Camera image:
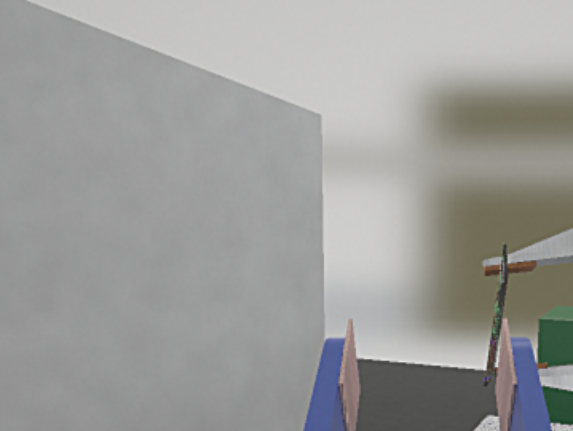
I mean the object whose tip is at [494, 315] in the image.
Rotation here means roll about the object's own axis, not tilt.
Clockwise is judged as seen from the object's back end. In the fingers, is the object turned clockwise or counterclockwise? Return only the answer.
Counterclockwise
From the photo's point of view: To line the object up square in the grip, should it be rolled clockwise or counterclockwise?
Counterclockwise
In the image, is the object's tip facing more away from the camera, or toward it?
Toward
